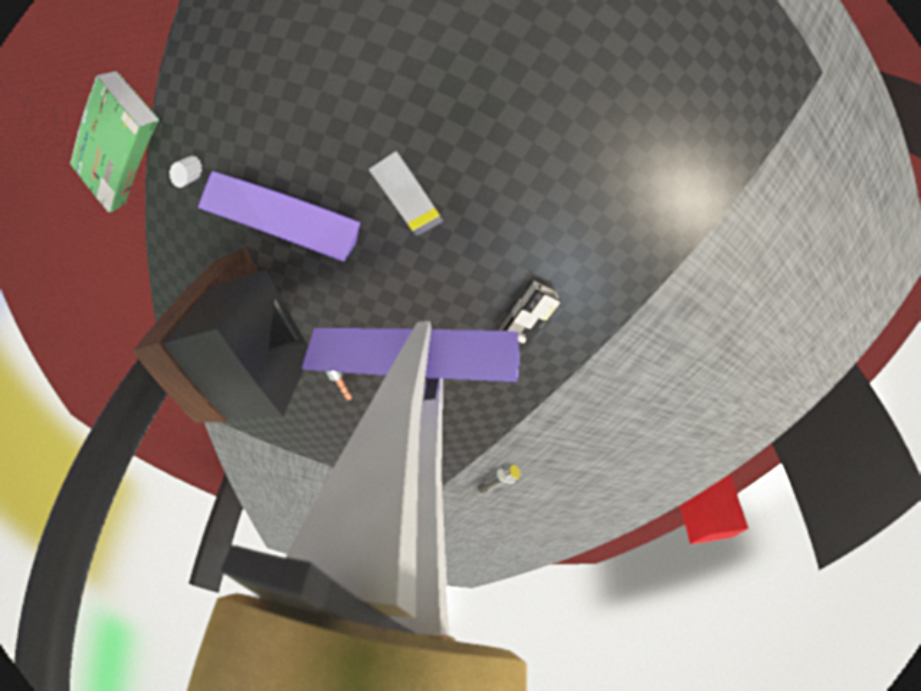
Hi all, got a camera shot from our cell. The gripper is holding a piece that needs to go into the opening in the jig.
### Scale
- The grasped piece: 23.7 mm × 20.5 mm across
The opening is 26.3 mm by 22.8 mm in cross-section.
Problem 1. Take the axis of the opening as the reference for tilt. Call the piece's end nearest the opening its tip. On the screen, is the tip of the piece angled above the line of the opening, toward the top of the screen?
Yes
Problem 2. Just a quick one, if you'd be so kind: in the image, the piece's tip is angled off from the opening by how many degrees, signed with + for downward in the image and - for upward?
-8°
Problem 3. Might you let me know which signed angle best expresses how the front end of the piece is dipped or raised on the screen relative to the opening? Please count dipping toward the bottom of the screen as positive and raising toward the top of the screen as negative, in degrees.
-8°
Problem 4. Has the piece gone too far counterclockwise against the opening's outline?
No
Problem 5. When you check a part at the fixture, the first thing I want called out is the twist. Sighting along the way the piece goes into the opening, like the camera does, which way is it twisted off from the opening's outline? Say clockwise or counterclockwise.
clockwise
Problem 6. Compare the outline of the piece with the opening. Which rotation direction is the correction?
Counterclockwise
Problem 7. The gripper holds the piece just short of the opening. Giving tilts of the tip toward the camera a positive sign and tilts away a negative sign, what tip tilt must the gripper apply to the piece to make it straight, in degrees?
+3°
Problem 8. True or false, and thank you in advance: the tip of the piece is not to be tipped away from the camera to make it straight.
True
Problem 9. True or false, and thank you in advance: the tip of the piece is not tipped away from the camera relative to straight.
False
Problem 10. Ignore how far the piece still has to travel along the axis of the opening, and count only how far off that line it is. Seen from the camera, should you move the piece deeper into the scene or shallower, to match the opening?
Shallower
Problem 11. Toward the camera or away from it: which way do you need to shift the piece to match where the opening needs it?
Toward
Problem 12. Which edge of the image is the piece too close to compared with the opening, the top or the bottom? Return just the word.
bottom
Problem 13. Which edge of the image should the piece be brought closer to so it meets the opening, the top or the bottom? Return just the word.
top
